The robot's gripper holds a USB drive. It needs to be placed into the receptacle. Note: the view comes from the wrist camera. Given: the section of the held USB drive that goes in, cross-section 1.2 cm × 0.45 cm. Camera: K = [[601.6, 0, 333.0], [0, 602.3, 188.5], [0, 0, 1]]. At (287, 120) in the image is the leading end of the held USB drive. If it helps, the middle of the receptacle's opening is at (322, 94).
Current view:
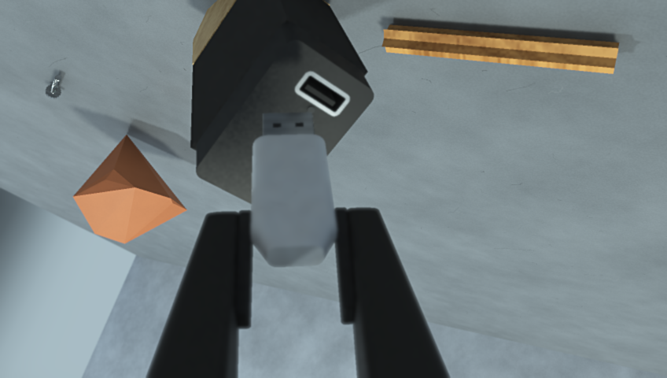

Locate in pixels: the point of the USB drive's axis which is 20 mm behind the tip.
(290, 169)

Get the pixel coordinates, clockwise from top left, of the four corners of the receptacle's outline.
(309, 74), (346, 98), (335, 113), (298, 89)

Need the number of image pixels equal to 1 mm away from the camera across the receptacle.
3.4

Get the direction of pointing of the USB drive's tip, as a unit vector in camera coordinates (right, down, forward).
[-0.09, -0.63, 0.77]

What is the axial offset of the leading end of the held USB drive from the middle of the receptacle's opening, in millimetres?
14.2

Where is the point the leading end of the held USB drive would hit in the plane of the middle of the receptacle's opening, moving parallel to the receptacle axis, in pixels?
(281, 95)

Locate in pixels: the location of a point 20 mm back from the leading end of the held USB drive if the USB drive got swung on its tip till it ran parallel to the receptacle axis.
(298, 162)

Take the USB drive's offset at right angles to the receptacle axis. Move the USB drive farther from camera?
Yes

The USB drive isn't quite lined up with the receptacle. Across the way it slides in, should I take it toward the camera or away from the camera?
away

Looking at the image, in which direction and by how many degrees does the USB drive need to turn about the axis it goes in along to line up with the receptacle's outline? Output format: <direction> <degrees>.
clockwise 37

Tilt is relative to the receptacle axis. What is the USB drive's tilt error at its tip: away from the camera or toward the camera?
The tip is off by 4° toward the camera.

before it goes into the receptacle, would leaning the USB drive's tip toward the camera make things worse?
yes
